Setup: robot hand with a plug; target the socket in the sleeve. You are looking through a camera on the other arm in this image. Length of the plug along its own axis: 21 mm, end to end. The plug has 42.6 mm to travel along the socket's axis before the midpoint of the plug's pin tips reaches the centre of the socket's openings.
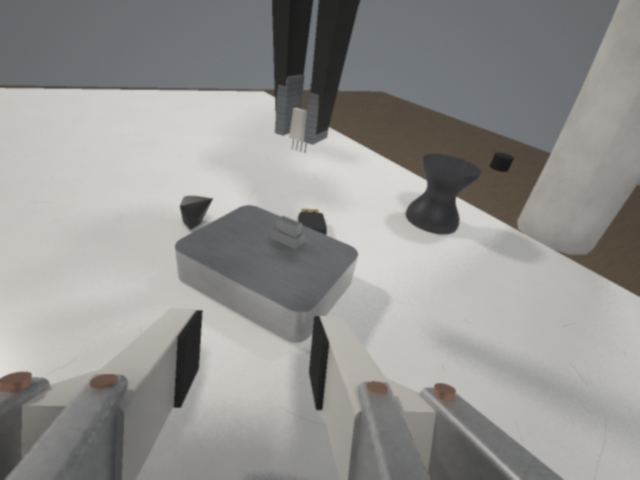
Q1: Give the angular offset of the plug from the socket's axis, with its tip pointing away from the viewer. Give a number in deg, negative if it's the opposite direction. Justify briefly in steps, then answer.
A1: If it were straight, the plug would be seen about 70° from end-on
It's seen about 77° from end-on
Its rear end leans 77 - 70 = 7° away from the viewer, so its tip points toward the viewer
So: -7

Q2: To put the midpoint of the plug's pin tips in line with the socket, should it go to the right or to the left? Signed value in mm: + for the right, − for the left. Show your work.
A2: Tip at x=298, y=151, socket at x=289, y=221
Gap along the axis ≈ 42.6 mm
Pushed straight in, it lands at x=290, y=221
Its miss has a component of 1.3 px to the right
Scale that way ≈ 1.7 px/mm
Offset = 1.3 / 1.7 = 0.8 mm
So: -0.8

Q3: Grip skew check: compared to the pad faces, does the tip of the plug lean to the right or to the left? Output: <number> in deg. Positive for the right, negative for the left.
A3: 0

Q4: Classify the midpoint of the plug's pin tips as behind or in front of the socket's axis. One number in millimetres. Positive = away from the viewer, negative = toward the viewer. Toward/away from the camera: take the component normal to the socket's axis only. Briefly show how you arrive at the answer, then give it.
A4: Tip at x=298, y=151, socket at x=289, y=221
Gap along the axis ≈ 42.6 mm
Pushed straight in, it lands at x=290, y=221
Its miss has a component of 0.5 px away from the viewer
Scale that way ≈ 0.87 px/mm
Offset = 0.5 / 0.87 = 0.6 mm
So: +0.6

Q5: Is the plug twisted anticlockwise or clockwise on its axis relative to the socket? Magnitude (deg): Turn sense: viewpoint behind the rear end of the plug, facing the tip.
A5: Unclear from this view: somewhere between 4 deg clockwise and 24 deg anticlockwise. A closer look or another angle would help.
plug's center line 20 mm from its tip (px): x=304, y=111
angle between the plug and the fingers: 7 deg
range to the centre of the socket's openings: 20.5 cm
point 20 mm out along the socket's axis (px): x=292, y=190
